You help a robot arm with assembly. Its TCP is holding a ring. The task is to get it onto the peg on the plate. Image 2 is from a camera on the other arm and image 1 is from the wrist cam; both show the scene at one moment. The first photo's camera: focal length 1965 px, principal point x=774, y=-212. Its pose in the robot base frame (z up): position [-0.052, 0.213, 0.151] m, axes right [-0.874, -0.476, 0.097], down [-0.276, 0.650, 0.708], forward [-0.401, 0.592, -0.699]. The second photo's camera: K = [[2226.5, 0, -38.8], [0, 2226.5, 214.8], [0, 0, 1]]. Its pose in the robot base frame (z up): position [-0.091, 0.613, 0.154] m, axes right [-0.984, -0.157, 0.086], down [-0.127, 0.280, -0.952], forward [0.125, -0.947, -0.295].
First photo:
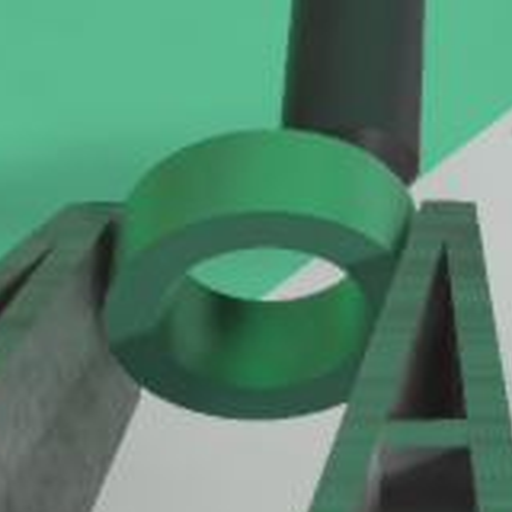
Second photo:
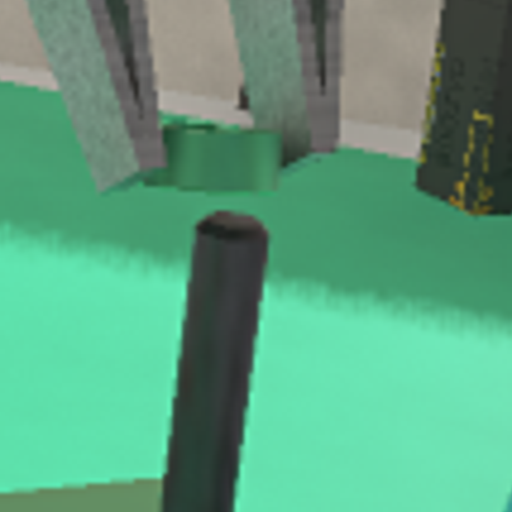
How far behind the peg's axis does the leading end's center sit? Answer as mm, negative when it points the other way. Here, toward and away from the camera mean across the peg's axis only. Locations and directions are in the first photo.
0
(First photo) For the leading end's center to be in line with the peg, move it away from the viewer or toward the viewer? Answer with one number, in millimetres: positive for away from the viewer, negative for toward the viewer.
0
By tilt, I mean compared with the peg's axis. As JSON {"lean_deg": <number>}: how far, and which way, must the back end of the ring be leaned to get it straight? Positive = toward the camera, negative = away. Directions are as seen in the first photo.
{"lean_deg": -11.2}
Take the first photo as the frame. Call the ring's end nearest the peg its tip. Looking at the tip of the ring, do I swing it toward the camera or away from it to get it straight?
Toward
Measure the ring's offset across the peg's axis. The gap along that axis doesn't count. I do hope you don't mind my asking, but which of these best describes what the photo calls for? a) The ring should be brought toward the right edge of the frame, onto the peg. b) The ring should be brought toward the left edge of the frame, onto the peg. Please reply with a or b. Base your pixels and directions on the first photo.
a
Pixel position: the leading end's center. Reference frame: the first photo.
x=270, y=233
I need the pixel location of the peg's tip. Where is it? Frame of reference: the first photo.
x=347, y=185
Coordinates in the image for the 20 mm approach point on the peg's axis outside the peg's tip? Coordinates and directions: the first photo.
x=329, y=450
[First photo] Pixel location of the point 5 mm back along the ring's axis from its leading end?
x=266, y=288
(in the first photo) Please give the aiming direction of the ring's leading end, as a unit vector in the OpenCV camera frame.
[-0.15, -0.56, 0.82]
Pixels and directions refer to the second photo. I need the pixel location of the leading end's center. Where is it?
x=200, y=185
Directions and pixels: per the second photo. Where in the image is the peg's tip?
x=233, y=219
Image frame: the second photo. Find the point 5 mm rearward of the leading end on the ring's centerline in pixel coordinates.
x=204, y=147
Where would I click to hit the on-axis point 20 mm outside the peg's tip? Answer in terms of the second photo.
x=252, y=72
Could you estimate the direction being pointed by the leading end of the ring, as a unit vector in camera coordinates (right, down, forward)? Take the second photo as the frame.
[-0.07, 0.99, 0.10]
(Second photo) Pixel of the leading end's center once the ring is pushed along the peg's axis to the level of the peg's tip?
x=197, y=217
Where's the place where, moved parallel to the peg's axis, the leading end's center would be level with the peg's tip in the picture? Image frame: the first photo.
x=275, y=180
